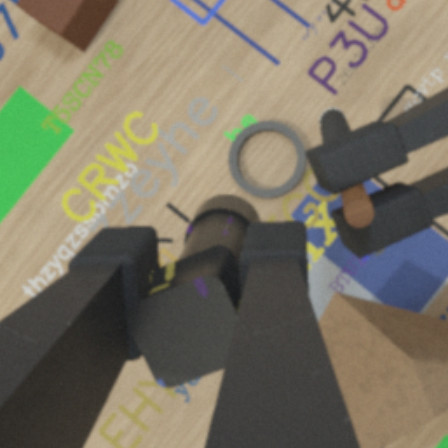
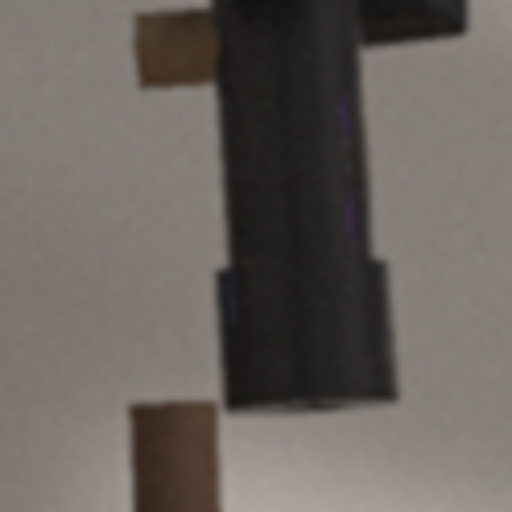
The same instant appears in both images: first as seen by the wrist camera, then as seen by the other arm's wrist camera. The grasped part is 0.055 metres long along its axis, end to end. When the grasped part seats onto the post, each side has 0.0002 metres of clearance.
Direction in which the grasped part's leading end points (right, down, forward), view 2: [0.07, 1.00, -0.01]
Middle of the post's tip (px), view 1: (359, 213)
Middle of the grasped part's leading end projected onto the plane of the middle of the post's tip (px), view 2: (312, 413)
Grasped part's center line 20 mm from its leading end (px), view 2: (295, 168)
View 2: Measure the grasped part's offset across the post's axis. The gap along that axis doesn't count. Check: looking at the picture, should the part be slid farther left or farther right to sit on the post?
Farther left
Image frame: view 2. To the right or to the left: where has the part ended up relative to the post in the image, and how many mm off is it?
To the right, 10 mm
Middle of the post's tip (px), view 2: (173, 403)
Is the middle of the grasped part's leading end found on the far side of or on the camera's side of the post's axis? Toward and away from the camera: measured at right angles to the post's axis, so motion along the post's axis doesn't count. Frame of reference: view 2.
Far side
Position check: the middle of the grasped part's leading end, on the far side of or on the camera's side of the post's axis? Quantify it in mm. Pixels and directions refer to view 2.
26 mm to the far side
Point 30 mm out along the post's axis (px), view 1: (370, 252)
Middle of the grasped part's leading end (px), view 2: (311, 408)
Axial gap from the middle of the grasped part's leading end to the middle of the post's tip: 0 mm
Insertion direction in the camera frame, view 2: [0.04, 1.00, 0.02]
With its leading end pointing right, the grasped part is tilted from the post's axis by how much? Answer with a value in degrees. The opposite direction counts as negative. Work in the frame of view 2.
2
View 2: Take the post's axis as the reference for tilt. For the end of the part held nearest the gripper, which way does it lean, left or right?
left
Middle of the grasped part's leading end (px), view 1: (227, 227)
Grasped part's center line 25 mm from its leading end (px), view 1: (213, 265)
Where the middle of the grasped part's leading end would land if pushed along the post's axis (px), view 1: (227, 226)
